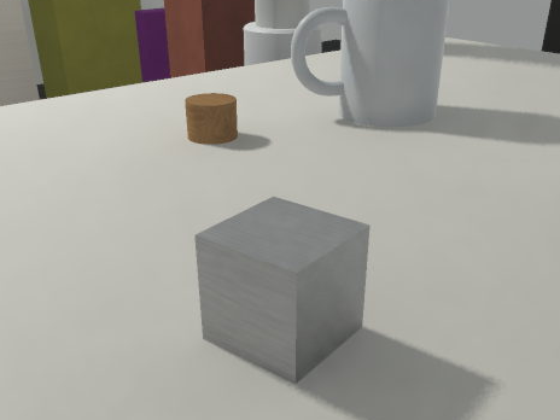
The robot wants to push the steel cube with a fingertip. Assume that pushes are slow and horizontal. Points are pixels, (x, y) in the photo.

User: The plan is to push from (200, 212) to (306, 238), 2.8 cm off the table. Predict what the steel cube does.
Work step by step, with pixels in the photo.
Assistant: In the photo, it goes mostly right.
The center of mass is at (283, 283). Projected to the push's height, it's at (283, 259).
The push's line passes above the center of mass.
Pushing right, above the center of mass, turns it clockwise.
Answer: It slides, and turns clockwise by about 30° (seen from above).
